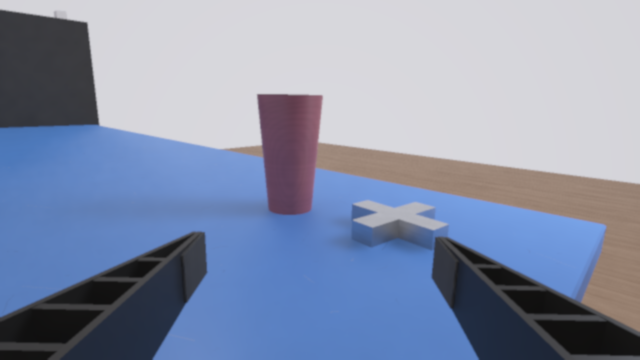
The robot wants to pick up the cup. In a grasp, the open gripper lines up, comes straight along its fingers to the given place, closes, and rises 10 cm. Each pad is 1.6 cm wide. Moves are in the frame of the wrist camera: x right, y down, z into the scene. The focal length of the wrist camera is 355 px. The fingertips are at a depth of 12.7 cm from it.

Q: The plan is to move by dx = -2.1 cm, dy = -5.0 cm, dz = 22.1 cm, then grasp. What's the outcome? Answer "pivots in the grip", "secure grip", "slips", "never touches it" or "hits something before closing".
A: secure grip

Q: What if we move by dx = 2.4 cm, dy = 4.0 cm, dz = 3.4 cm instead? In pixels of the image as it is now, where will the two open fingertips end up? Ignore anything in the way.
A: (282, 327) and (461, 330)

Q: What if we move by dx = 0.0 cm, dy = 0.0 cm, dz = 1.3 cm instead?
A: (216, 245) and (422, 250)

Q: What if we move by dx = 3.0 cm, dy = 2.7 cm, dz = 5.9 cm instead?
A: (298, 280) and (453, 283)

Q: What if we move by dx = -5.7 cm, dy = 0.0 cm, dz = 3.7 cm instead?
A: (108, 236) and (283, 239)
